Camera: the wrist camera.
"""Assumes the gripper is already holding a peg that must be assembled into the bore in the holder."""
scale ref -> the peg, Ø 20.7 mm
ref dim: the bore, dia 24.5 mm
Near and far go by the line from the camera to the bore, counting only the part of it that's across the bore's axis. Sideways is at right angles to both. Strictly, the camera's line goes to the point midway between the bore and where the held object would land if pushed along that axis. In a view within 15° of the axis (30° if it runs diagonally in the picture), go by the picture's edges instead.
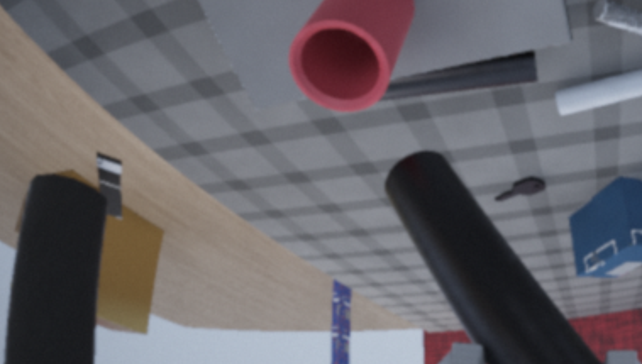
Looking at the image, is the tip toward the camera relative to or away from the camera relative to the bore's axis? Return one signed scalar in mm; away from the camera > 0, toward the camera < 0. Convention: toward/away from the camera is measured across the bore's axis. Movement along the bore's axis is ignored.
17.2

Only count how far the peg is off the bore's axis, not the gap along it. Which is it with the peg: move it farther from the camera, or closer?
Move it closer to the camera, 17.2 mm.

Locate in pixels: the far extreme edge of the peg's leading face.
(410, 205)

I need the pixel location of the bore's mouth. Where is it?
(337, 68)

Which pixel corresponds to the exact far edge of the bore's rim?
(329, 100)

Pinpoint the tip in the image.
(417, 179)

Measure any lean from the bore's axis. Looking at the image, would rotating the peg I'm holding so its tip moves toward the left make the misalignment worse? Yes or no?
Yes

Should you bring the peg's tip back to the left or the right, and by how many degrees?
The right, 28°

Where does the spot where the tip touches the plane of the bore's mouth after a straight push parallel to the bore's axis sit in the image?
(424, 147)

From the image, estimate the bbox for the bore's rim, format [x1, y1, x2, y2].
[298, 30, 378, 103]

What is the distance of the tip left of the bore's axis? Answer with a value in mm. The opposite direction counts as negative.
-32.5
